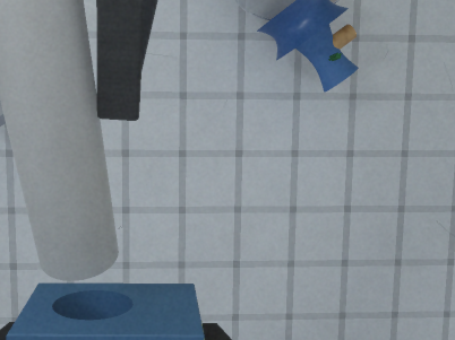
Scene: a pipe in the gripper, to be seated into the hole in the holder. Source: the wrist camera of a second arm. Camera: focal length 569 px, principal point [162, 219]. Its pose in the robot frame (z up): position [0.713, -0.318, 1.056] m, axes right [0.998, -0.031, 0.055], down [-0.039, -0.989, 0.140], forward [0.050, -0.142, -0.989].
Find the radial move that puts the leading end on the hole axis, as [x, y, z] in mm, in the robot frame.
[3.3, -0.1, -0.8]
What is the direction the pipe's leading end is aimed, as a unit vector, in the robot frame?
[0.06, -0.90, -0.43]
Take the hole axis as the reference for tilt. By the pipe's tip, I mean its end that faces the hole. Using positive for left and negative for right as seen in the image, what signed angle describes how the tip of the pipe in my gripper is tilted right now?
-7°
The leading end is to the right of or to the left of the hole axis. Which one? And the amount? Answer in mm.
Left, 3 mm
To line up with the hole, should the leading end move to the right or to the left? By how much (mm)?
Right, 3 mm
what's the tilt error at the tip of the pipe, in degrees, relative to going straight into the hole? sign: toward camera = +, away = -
-21°
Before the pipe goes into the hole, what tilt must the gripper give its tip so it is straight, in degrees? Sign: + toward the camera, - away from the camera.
+21°
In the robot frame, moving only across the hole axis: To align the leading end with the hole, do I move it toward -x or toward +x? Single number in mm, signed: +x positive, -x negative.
3
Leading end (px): [79, 255]
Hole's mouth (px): [93, 304]
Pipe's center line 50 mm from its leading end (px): [44, 70]
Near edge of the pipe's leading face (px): [81, 280]
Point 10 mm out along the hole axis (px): [92, 268]
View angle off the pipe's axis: 53 degrees
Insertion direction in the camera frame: [-0.01, 0.97, 0.22]
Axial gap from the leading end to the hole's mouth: 14 mm
